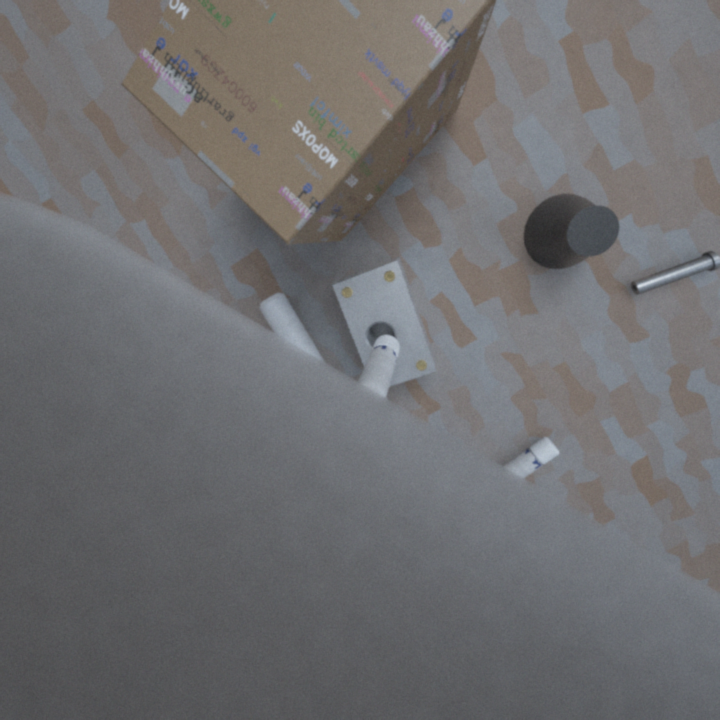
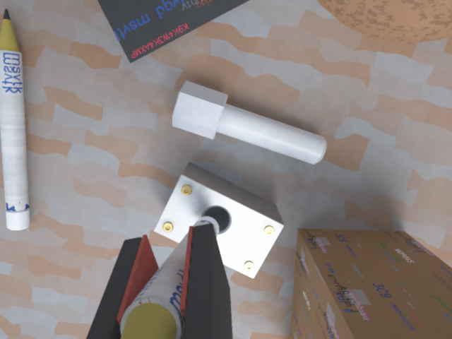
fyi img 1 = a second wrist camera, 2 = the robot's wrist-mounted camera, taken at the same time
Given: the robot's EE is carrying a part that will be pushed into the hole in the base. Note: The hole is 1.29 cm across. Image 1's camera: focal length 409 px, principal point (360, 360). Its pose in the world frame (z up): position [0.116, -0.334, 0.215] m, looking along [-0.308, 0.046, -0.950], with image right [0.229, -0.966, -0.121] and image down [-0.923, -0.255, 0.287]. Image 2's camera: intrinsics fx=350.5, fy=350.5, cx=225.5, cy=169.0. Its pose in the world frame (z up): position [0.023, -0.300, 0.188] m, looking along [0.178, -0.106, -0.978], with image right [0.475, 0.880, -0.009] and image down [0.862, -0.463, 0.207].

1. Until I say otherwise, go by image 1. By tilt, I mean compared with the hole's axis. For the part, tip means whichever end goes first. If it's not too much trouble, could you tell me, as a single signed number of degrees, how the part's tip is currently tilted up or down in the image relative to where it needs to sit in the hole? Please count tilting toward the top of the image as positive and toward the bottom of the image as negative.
+9°

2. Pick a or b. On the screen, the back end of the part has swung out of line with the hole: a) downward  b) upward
a

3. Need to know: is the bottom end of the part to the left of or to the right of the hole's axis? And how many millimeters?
Right, 4 mm

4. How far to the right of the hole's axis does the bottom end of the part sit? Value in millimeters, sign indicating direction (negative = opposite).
4

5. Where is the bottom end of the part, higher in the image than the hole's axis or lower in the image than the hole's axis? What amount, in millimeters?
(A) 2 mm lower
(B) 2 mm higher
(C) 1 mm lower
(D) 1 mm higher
A

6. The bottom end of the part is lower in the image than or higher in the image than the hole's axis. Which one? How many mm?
Lower, 2 mm

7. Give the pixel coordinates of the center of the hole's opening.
(380, 337)

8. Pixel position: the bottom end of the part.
(387, 346)

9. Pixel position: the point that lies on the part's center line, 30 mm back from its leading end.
(375, 378)

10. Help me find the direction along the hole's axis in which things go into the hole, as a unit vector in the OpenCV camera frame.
[0.12, -0.29, 0.95]

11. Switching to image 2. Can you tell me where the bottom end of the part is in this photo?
(206, 228)

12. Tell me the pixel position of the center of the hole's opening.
(216, 220)

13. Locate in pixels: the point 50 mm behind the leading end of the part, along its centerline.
(188, 260)

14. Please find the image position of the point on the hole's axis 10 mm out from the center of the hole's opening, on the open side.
(215, 228)

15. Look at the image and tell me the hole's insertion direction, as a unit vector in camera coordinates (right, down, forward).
[0.01, -0.21, 0.98]

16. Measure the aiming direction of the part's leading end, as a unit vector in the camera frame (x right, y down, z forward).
[0.05, -0.03, 1.00]

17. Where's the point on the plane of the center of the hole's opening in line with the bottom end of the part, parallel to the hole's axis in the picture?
(207, 221)

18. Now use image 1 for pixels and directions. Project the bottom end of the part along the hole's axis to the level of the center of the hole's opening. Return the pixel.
(388, 341)

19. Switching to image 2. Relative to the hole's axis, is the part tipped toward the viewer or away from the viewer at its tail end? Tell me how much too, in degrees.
Toward, 10°

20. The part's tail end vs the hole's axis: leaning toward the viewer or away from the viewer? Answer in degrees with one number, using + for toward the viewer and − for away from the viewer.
10
